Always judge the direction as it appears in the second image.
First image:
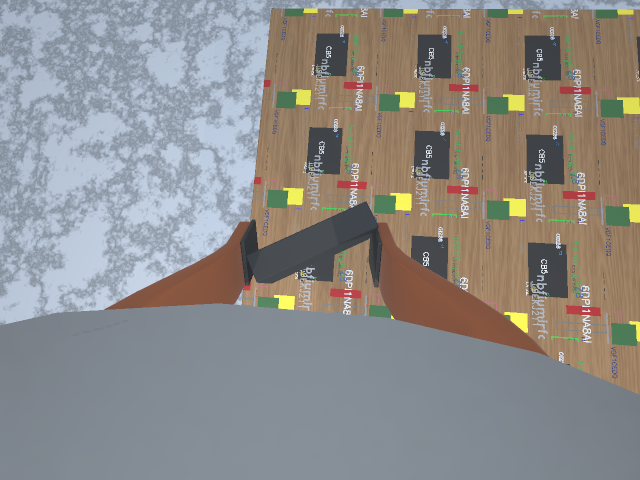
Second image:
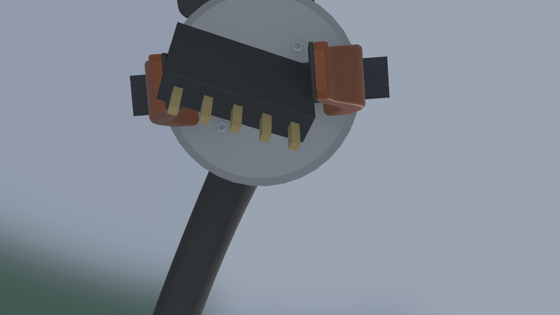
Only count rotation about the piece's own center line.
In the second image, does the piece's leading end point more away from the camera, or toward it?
Toward
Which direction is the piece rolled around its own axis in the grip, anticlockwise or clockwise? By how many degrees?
25° clockwise
